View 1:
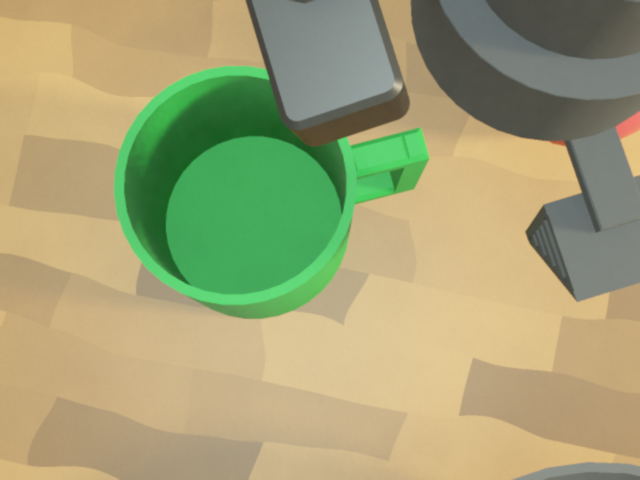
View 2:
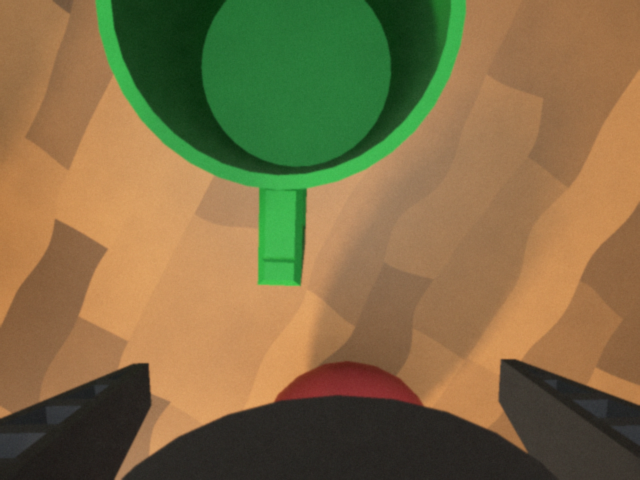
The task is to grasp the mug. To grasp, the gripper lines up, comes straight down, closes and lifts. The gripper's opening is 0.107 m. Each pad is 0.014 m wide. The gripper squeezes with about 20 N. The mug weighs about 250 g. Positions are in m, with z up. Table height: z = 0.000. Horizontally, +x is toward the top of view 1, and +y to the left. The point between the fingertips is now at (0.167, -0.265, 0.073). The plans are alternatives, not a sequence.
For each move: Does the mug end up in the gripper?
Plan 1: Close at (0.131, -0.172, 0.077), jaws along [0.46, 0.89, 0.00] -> Yes
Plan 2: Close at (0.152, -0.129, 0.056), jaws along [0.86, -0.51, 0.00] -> No
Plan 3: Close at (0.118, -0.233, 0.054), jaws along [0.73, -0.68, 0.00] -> No
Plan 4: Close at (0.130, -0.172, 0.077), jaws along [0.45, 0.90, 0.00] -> Yes
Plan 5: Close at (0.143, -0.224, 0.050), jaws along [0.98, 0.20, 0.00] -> Yes
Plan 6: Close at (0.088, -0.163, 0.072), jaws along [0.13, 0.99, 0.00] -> No
